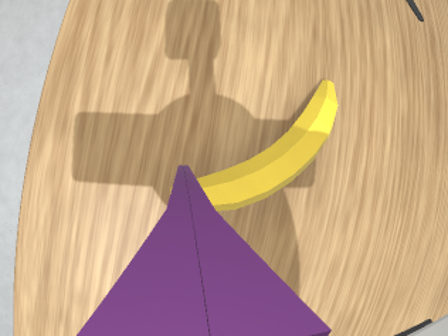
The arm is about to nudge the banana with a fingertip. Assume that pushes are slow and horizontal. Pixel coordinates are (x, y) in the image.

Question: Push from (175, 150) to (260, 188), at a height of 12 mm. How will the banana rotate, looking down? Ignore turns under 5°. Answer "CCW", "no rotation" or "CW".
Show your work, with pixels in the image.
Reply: In the image, it goes mostly right.
The center of mass is at (276, 157).
The push's line passes below the center of mass.
Pushing right, below the center of mass, turns it counterclockwise.
Answer: CCW
